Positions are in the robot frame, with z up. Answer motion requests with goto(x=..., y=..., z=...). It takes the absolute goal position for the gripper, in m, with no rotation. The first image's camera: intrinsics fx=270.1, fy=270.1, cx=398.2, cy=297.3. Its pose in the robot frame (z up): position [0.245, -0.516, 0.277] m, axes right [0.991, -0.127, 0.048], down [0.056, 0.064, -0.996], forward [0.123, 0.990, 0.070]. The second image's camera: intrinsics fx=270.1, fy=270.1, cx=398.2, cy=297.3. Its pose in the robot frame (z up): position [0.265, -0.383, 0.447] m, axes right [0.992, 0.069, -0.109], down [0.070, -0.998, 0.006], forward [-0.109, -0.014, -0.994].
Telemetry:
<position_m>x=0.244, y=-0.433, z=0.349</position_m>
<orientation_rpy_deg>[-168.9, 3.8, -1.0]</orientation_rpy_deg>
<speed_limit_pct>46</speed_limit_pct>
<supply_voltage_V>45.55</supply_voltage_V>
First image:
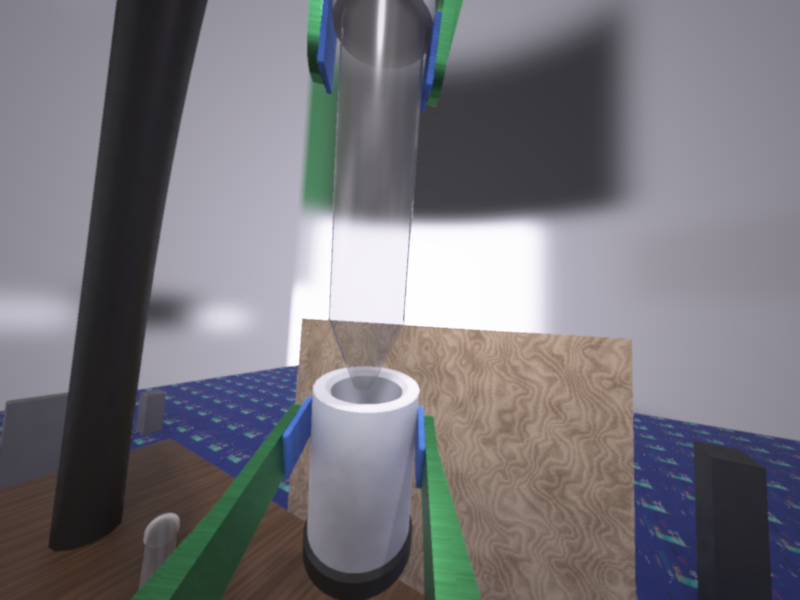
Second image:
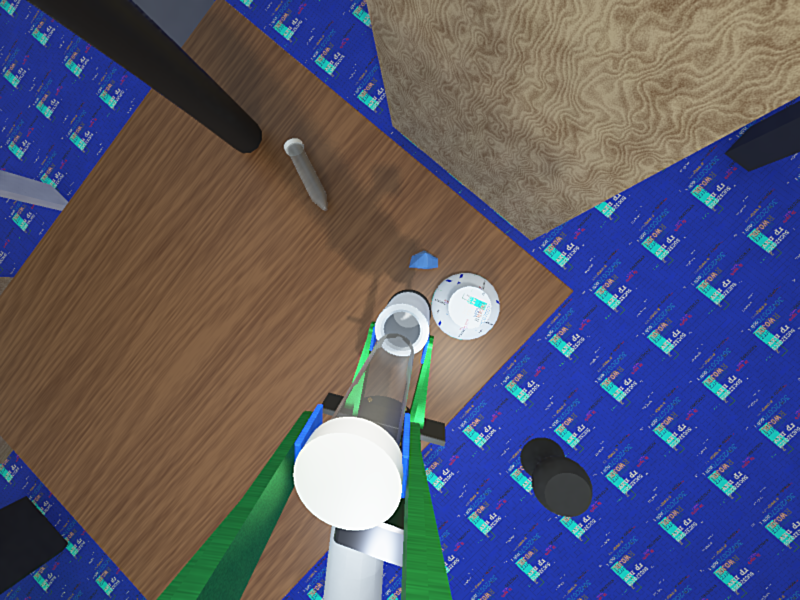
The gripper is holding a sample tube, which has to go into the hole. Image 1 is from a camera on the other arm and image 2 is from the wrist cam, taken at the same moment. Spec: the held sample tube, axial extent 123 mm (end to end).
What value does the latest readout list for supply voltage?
45.55 V
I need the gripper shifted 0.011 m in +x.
goto(x=0.255, y=-0.433, z=0.349)
